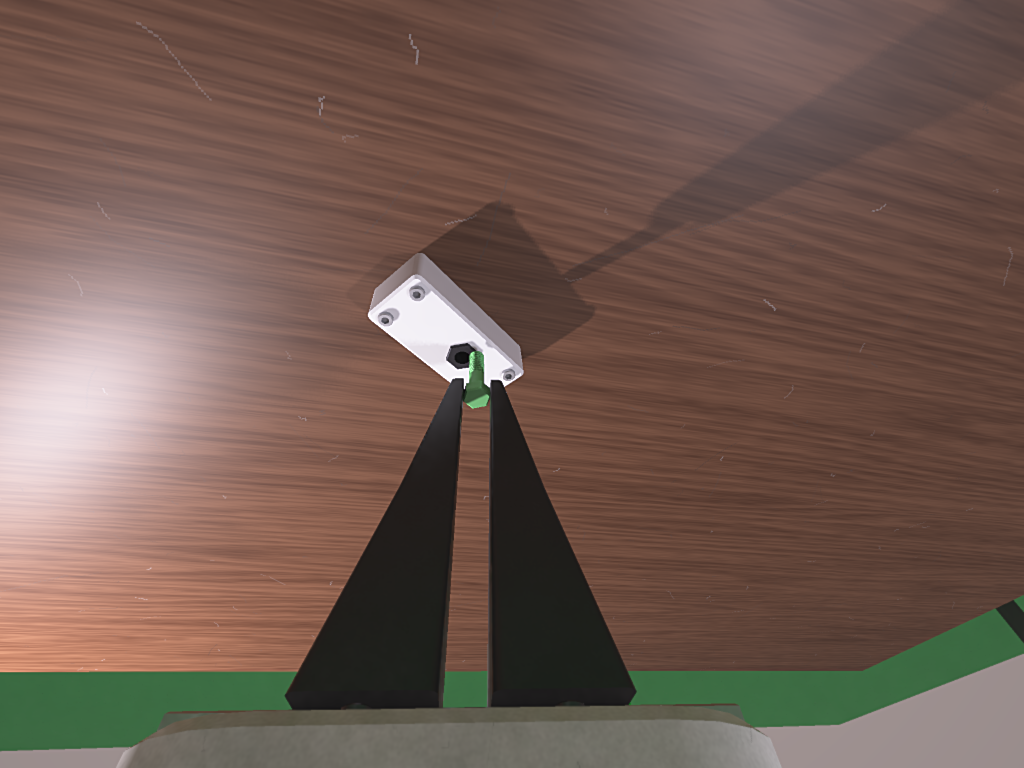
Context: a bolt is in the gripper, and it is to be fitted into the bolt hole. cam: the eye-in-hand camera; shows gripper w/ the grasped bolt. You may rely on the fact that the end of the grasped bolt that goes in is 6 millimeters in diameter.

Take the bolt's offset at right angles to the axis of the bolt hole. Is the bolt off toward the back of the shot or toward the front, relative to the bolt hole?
Toward the front
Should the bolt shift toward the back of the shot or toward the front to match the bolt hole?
Toward the back
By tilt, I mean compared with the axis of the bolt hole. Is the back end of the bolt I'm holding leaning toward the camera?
Yes.
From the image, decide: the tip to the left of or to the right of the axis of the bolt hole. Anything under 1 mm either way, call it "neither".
right
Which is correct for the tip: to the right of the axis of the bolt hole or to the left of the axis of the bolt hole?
right
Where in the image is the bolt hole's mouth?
x=462, y=357
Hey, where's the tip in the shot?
x=476, y=356
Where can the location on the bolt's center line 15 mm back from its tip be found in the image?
x=476, y=379
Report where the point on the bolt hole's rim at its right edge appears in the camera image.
x=470, y=357
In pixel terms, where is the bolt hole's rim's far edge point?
x=462, y=364
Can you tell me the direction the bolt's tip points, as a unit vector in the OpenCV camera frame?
[-0.05, -0.63, 0.77]
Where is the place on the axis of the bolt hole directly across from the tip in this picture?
x=462, y=361
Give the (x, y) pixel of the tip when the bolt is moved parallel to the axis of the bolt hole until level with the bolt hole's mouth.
x=476, y=352
